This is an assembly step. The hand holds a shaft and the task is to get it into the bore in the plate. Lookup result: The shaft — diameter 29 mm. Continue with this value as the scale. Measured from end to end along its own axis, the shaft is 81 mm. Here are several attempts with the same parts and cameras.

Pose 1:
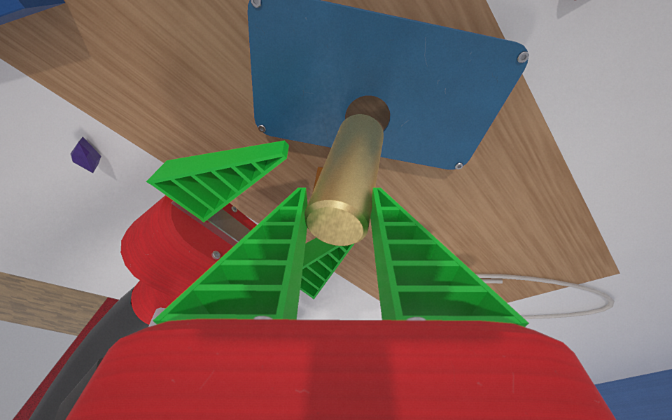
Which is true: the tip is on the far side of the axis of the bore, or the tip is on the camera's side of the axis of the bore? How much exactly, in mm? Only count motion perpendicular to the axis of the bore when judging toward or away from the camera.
5.1 mm to the far side

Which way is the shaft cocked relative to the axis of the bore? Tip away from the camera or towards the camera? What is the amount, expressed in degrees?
1.9° towards

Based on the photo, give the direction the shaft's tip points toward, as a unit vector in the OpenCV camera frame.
[0.21, -0.70, 0.68]

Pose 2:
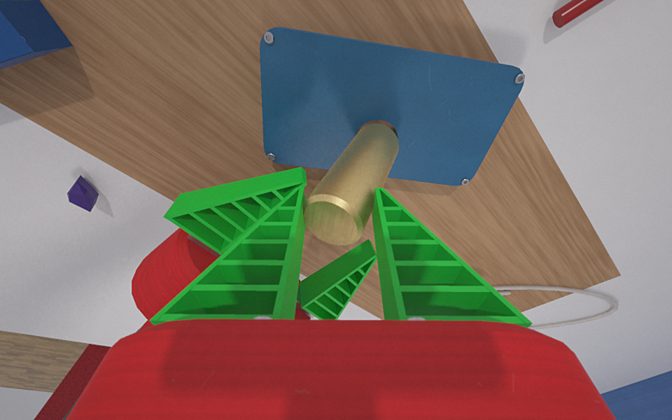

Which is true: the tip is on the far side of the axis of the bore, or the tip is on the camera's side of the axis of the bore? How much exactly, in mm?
2.3 mm to the camera's side

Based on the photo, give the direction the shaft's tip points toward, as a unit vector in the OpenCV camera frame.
[0.37, -0.61, 0.70]

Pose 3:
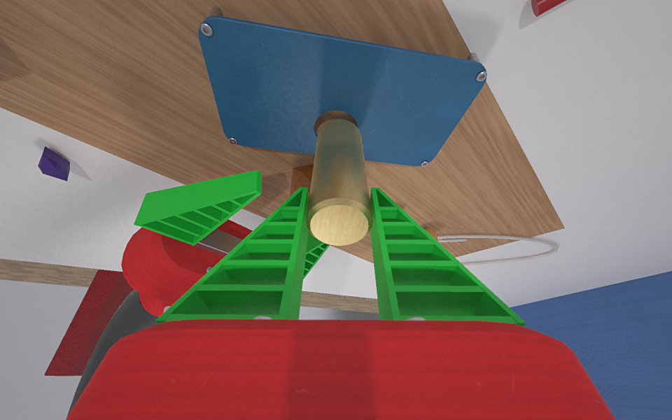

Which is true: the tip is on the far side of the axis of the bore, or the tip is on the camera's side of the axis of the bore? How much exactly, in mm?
0.1 mm to the camera's side

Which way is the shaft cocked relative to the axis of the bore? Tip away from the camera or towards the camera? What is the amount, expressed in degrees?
15.6° away

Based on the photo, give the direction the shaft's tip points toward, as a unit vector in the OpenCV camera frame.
[0.01, -0.67, 0.74]

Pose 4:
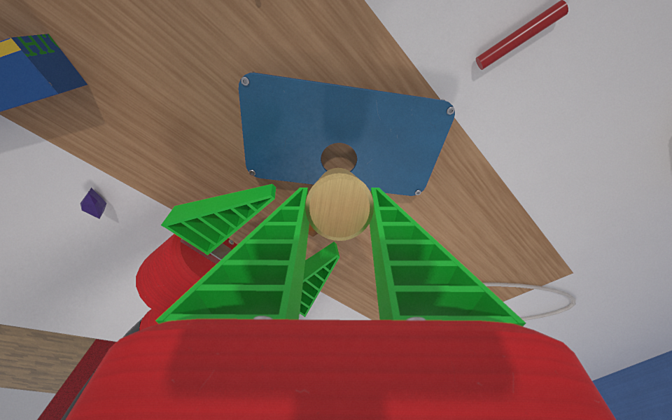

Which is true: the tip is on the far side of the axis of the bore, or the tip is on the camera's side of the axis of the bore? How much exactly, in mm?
3.7 mm to the far side

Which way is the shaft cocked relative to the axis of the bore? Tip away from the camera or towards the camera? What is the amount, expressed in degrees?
27.5° away

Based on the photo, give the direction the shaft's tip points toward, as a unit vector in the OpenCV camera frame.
[0.00, -0.19, 0.98]

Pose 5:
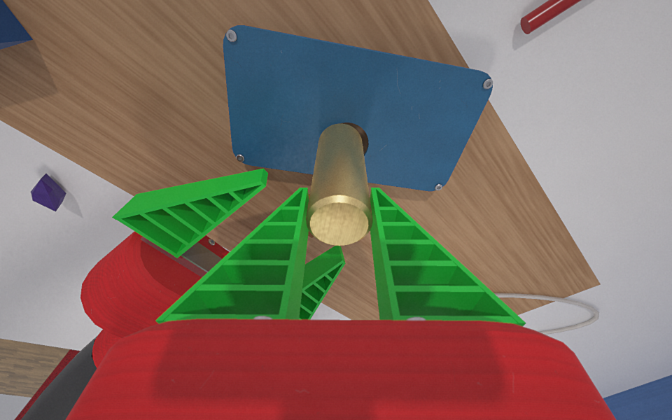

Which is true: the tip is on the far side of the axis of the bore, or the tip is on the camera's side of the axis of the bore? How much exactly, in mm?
1.1 mm to the camera's side

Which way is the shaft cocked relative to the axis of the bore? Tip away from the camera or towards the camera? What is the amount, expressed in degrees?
1.6° towards

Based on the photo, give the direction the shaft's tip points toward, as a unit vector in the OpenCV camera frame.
[0.02, -0.63, 0.77]
